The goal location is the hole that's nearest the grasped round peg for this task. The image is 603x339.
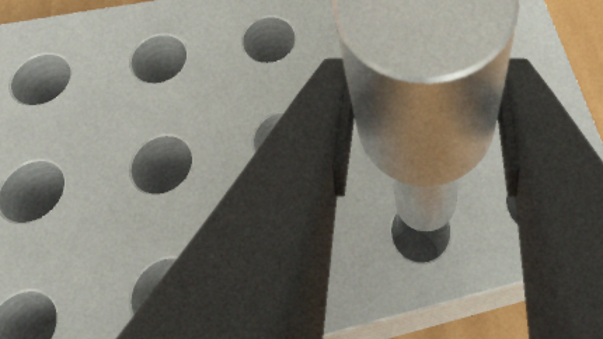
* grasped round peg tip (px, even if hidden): [426, 200]
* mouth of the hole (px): [421, 229]
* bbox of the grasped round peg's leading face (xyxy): [399, 173, 452, 228]
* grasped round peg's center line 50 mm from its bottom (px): [426, 104]
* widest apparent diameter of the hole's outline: 63 px
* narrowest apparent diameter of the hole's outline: 59 px

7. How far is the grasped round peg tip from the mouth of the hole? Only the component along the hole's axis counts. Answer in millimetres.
Unclear from nearly end-on: roughly 0 to 17 mm. A side view would settle it.
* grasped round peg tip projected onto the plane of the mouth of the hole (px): [421, 215]

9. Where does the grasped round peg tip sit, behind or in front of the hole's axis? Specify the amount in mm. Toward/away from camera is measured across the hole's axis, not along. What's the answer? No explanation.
behind, 3.1 mm

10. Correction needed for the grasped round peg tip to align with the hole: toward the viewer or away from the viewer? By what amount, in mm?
toward, 3.1 mm

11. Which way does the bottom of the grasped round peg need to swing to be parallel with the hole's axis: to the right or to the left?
left

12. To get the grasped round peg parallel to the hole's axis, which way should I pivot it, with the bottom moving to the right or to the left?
left
